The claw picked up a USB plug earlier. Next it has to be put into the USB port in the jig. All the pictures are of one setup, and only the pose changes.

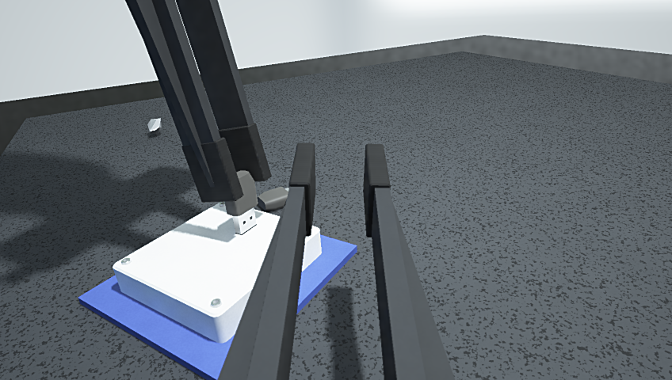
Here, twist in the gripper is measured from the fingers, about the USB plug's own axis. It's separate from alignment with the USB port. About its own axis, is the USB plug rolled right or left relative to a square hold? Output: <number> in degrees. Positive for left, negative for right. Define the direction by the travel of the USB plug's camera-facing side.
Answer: 7

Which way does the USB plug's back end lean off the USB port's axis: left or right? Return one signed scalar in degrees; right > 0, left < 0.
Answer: 0

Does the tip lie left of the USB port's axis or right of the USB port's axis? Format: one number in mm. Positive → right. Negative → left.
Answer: -0.1

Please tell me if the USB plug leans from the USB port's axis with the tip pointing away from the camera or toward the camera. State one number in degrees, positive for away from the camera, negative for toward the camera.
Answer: 0

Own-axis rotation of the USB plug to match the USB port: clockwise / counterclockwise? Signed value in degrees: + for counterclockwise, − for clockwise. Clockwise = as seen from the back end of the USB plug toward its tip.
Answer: 0

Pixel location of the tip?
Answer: (246, 228)

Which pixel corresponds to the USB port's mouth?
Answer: (246, 228)

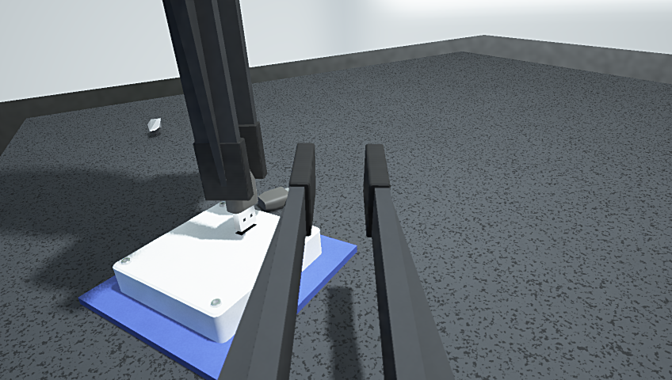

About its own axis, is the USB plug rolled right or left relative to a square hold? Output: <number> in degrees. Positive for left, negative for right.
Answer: 25

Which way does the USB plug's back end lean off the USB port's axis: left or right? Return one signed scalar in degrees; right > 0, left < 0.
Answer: 1

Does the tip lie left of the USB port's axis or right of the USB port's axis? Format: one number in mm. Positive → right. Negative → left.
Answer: 0.2

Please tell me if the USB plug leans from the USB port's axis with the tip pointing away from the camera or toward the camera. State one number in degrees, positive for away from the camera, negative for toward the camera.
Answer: 0

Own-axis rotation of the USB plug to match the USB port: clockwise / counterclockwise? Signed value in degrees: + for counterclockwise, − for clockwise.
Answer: 0

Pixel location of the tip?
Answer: (246, 225)

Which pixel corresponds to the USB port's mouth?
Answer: (246, 228)

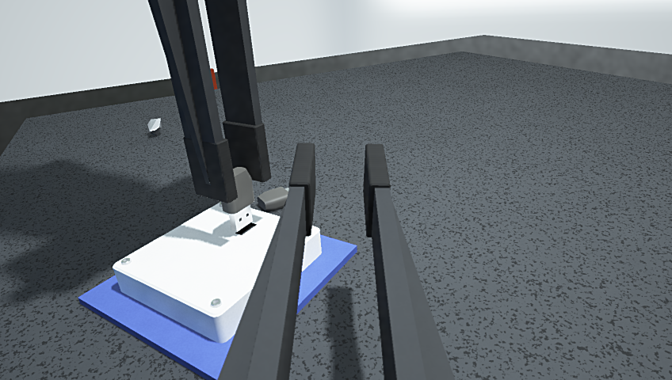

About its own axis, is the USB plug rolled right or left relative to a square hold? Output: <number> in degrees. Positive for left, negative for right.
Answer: 0

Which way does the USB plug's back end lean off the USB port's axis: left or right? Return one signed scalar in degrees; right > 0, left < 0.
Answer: 1

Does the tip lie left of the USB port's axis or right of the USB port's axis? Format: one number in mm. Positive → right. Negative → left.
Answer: -1.9

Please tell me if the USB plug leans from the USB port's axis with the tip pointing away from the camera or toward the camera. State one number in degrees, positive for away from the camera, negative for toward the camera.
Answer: 2

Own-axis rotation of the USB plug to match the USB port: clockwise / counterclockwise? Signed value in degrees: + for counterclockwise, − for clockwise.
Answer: 0

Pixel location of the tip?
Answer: (242, 225)

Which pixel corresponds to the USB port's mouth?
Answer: (246, 228)

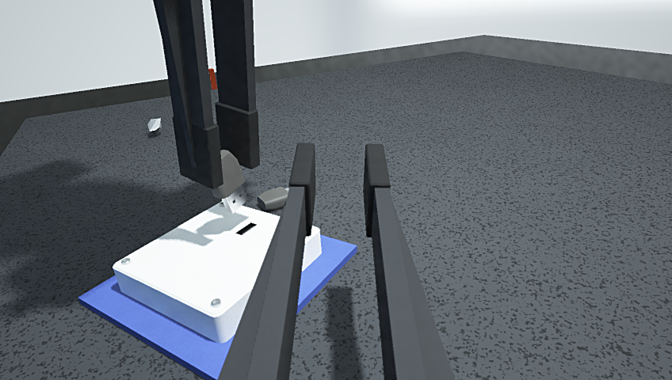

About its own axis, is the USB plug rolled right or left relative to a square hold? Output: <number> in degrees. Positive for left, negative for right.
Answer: 0

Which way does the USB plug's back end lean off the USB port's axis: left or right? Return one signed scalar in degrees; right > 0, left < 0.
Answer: -10

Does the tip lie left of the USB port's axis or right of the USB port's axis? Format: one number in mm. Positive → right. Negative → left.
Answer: -2.3

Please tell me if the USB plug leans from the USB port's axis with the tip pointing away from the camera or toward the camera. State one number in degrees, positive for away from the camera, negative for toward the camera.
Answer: 10

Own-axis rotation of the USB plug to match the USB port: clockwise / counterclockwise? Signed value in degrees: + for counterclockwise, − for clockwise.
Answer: 1

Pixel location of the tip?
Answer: (237, 205)

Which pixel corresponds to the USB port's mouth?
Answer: (246, 228)

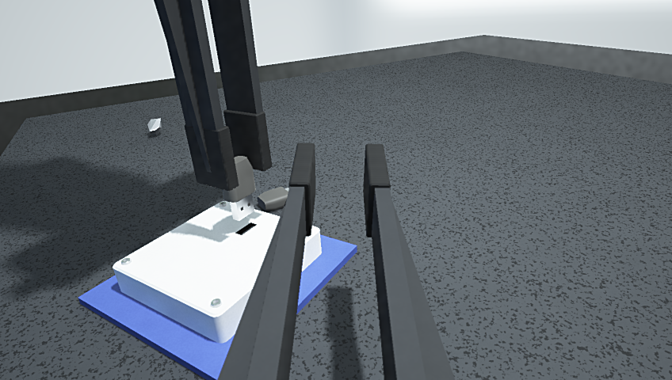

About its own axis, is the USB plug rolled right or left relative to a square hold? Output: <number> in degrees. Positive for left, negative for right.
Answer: 0

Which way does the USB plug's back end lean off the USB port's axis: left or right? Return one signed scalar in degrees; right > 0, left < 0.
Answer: 0

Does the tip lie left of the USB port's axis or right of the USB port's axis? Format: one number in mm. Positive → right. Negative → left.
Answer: 0.0

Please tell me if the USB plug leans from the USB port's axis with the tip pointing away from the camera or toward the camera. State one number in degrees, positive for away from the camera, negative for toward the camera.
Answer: 0

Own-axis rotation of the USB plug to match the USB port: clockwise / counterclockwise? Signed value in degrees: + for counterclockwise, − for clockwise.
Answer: 0

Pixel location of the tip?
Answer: (244, 215)

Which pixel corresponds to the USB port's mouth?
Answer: (246, 228)

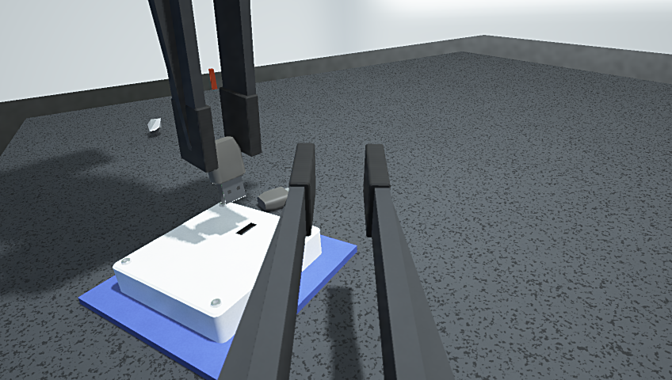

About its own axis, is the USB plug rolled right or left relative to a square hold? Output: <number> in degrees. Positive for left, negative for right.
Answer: 0

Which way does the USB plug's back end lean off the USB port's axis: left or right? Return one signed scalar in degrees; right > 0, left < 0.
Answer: -3

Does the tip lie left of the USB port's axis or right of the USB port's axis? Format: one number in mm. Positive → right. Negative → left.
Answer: -3.5

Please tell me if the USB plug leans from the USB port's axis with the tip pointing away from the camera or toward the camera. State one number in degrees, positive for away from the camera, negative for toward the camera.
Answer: -4

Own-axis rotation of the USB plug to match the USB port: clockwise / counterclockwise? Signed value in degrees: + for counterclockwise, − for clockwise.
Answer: 12

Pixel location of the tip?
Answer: (234, 199)

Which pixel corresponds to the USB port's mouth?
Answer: (246, 228)

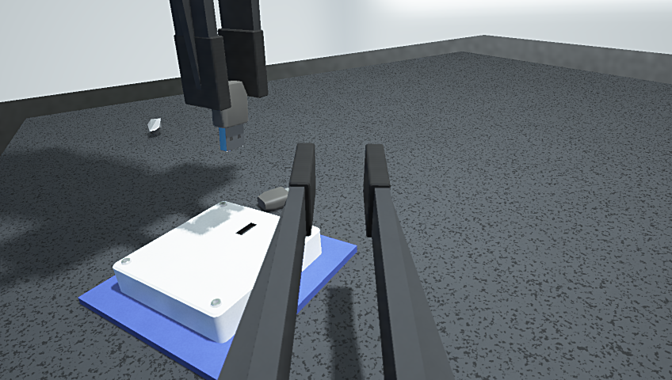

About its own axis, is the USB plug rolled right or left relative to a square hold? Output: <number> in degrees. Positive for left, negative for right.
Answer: 0

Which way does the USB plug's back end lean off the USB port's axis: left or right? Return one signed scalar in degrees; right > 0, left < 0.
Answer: 6

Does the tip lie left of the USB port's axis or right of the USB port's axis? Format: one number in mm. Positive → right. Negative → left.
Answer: 0.2

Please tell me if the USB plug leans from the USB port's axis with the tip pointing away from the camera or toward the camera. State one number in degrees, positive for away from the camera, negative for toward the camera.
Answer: -2

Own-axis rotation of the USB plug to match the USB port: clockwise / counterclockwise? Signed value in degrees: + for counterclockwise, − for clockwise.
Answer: 0

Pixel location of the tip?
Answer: (232, 148)

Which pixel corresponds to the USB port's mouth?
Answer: (246, 228)

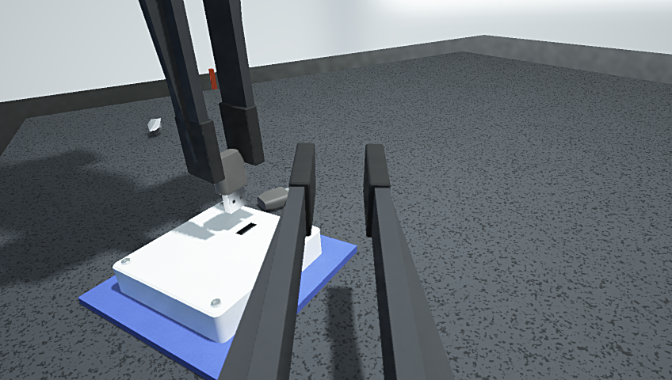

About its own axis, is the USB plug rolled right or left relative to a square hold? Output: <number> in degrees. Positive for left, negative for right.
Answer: -8

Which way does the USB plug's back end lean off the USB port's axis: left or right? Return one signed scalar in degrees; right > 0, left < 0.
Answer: -1

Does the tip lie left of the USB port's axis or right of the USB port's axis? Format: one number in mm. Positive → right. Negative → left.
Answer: -3.2

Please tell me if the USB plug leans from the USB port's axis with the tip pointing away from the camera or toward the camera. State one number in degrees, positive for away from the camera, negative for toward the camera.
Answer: 1

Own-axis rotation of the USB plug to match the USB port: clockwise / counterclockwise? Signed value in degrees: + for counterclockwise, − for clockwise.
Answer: 1

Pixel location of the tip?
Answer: (236, 208)

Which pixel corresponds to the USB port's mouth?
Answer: (246, 228)
